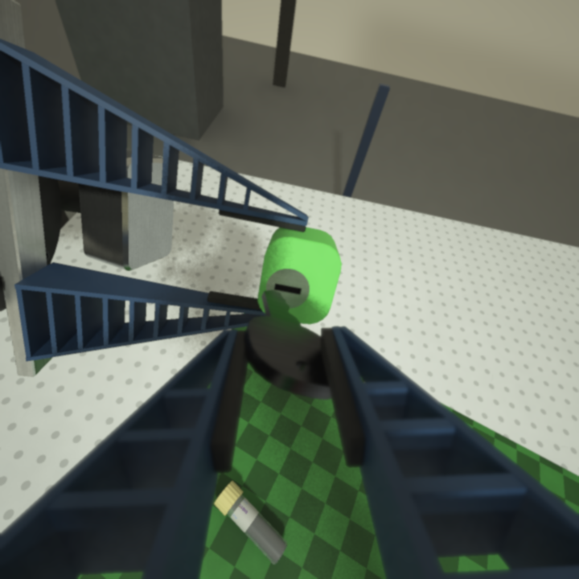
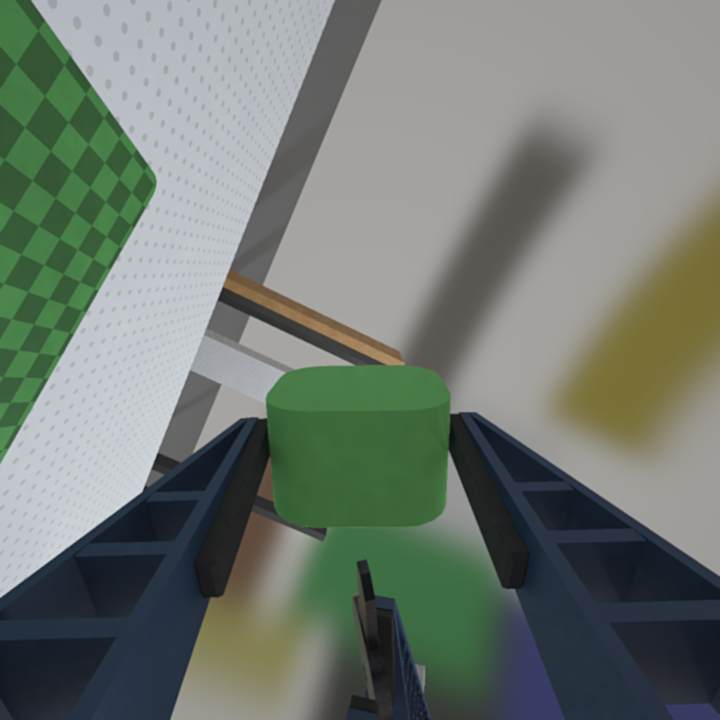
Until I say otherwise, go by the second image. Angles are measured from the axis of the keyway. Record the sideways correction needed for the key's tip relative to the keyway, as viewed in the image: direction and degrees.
Right, 3°

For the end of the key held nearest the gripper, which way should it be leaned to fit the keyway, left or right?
left

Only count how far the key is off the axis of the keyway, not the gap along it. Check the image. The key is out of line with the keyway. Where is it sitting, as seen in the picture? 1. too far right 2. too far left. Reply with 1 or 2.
1

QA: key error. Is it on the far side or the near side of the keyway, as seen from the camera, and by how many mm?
Near side, 3.9 mm

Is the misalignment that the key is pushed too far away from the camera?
No

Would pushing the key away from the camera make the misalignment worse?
No

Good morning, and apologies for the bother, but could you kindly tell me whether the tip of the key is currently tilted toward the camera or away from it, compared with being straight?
Toward

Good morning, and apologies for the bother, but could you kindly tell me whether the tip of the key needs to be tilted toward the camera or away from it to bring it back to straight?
Away

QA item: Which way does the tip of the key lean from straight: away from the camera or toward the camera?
The tip leans 13° toward the camera.
